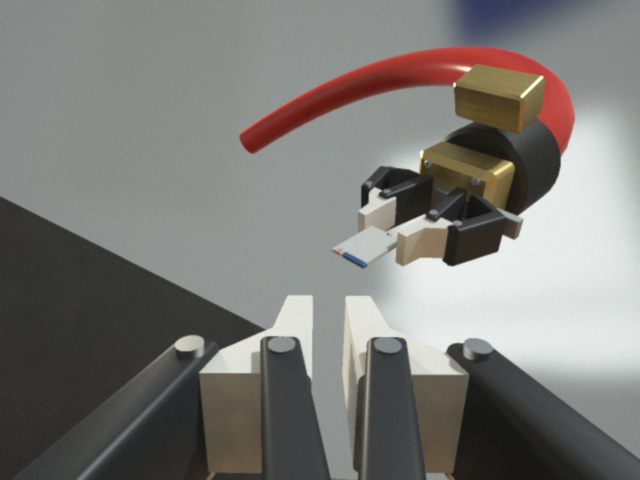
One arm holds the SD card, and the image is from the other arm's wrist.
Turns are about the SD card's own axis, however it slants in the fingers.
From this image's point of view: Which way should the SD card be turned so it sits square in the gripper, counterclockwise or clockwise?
clockwise
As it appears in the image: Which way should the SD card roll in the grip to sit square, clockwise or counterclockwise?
clockwise
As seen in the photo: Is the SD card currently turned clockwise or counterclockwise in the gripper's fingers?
counterclockwise
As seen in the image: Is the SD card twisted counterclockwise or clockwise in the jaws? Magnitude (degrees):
5° counterclockwise
